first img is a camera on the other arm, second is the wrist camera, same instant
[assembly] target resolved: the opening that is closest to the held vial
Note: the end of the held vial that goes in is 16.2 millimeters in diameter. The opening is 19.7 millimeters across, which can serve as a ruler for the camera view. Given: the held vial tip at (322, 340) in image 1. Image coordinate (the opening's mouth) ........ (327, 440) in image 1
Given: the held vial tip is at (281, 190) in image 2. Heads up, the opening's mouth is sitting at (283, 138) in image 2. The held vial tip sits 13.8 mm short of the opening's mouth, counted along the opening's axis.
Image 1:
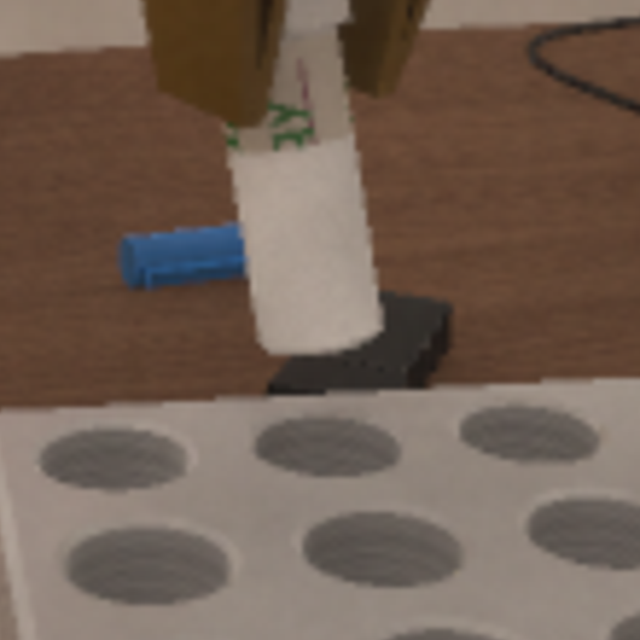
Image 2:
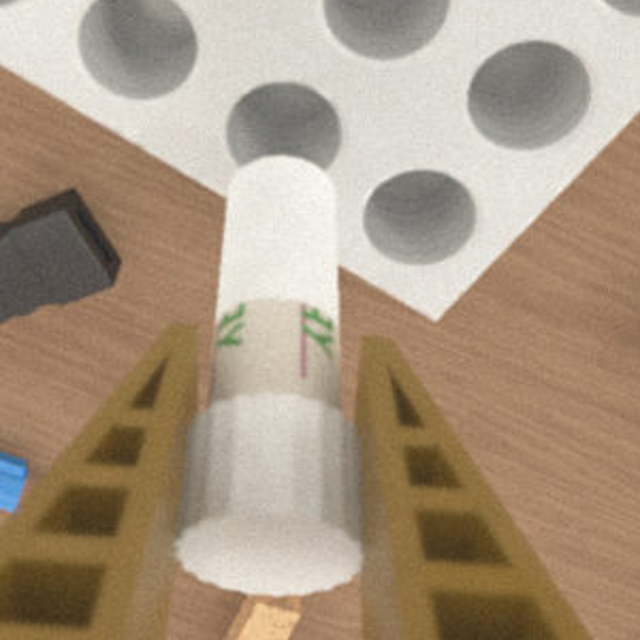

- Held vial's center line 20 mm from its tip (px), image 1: (298, 190)
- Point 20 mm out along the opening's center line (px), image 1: (335, 299)
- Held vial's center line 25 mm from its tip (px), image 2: (277, 327)
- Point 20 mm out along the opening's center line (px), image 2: (278, 202)
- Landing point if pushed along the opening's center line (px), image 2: (284, 147)
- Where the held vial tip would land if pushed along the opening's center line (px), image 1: (317, 436)
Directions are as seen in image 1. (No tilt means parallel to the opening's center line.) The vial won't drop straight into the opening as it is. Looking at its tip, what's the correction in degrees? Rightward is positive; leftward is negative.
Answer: -11°
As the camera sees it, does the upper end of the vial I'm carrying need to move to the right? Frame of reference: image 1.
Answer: Yes
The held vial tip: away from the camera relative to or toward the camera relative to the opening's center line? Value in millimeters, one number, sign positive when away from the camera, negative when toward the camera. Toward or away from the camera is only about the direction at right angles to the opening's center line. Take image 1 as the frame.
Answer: 1.0
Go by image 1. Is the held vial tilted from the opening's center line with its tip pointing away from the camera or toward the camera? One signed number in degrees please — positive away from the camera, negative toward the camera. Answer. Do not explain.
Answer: -9
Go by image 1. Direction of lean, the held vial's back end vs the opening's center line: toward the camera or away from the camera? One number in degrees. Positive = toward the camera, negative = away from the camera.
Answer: -9
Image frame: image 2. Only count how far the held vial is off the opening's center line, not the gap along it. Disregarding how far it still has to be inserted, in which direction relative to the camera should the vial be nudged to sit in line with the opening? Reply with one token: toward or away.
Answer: toward
